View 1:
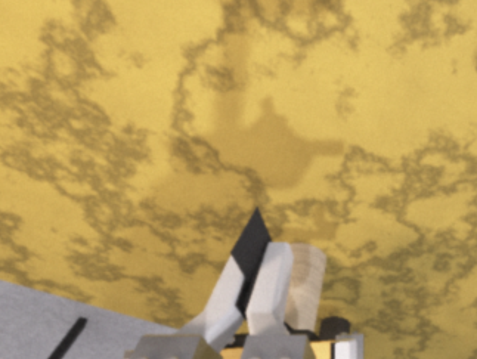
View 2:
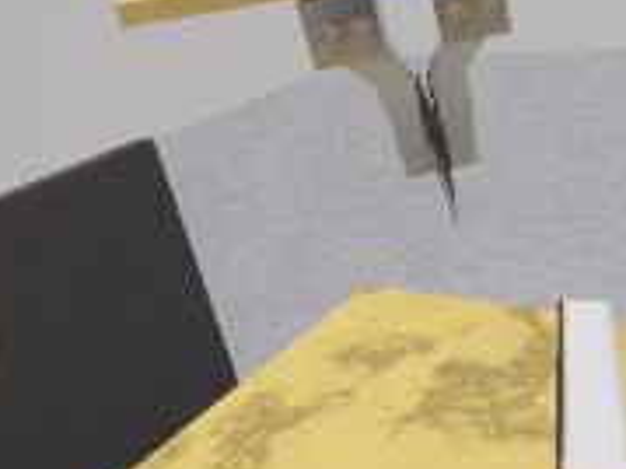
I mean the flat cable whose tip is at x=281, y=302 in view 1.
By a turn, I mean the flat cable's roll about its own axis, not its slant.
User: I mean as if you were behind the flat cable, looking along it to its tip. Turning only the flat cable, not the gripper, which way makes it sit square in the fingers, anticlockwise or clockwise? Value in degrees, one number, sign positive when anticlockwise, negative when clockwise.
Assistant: +8
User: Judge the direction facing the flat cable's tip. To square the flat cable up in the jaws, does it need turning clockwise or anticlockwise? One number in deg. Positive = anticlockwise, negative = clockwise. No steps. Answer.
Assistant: -8
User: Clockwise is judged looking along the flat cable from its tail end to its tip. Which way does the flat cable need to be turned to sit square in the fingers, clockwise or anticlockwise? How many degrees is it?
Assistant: Anticlockwise, 8°
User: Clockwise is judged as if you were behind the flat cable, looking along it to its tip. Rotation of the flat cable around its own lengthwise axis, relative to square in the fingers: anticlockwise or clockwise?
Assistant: Clockwise
